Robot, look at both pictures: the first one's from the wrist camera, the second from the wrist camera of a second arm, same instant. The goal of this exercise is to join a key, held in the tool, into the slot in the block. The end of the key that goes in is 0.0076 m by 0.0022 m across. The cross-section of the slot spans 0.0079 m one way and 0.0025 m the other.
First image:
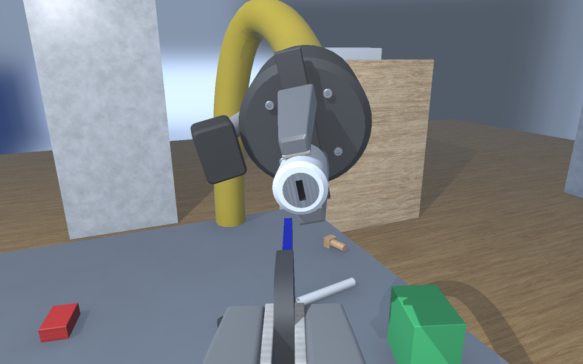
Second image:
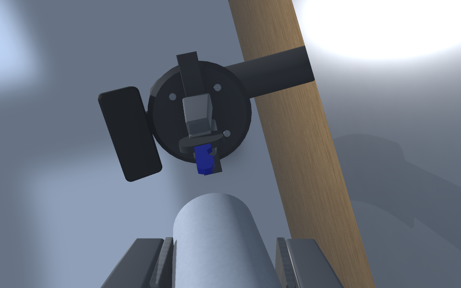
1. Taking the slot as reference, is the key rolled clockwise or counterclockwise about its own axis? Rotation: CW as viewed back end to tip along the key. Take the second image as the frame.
clockwise
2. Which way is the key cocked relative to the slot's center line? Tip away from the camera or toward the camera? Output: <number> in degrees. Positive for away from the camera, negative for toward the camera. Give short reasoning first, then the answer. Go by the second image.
Tip at (208, 171)
50 mm back along its center line: (200, 138)
If it were straight, that would be at (199, 131)
The difference has a component of 7.0 px away from the camera
At about 1.87 px/mm, that's 7.0 / 1.87 = 3.7 mm
Its back end leans asin(3.7 / 50) = 4° that way, so its tip points toward the camera
=> -4
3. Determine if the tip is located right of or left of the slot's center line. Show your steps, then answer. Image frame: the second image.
Tip at (208, 171), slot at (214, 225)
Gap along the axis ≈ 30.1 mm
Pushed straight in, it lands at (219, 217)
Its miss has a component of 6.4 px right
Scale that way ≈ 3.8 px/mm
Offset = 6.4 / 3.8 = 1.7 mm
=> right
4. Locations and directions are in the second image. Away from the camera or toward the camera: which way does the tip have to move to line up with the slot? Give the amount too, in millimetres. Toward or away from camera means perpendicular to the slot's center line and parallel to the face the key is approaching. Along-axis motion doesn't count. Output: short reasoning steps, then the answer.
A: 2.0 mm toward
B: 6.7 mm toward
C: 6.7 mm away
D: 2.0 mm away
The second image: tip at (208, 171), slot at (214, 225)
The first image: tip at (288, 226), slot at (300, 190)
Let g be the gap along the axis, d the offset away from the second image's camera, and s the offset to the right in the second image
s ≈ 1.7 mm
In the second image it looks 18.7 mm out along the axis: 0.57 g - 0.82 d + 0.01 s = 18.7
In the first image it looks -1.6 mm across the axis (right is positive): 0.98 d + 0.21 s = -1.6
Solving: g = 29.9 mm, d = -2.0 mm
=> D
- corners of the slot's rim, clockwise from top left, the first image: (295, 181), (302, 179), (306, 199), (299, 201)
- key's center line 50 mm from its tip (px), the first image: (285, 338)
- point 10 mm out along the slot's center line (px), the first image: (299, 199)
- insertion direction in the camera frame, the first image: [0.08, -0.28, 0.96]
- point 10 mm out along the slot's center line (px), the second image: (210, 206)
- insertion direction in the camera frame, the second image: [0.16, 0.32, -0.93]
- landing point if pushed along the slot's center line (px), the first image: (295, 194)
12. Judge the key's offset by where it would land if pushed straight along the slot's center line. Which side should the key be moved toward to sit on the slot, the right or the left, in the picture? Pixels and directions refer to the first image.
right
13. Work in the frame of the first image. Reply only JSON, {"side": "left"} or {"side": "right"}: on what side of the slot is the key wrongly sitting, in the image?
{"side": "left"}
